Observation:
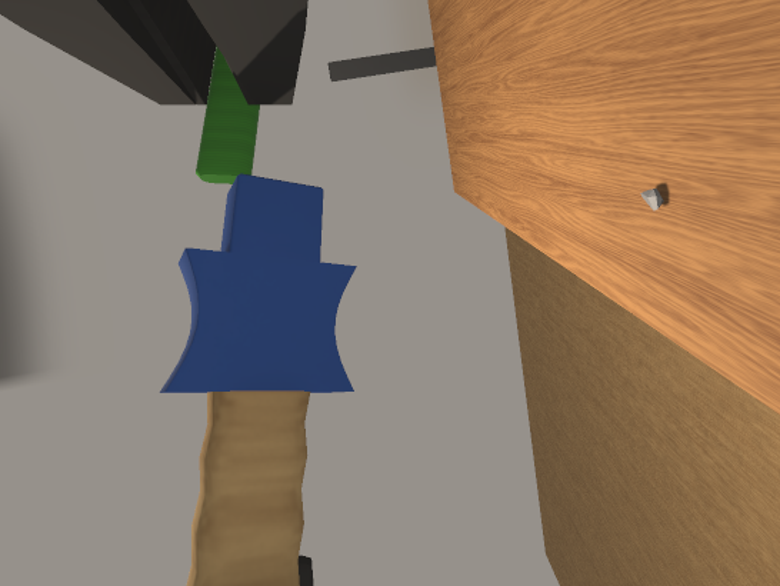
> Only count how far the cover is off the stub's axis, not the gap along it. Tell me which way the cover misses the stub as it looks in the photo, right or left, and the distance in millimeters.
Right, 8 millimeters

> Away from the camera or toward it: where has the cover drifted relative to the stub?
Toward it

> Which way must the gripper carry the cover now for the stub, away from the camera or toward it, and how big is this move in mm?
Away from the camera, 5 mm.

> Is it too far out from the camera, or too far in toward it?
Too far in toward the camera, 5 mm.

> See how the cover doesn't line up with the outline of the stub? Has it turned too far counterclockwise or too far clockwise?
clockwise

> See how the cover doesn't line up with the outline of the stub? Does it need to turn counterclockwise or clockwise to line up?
counterclockwise
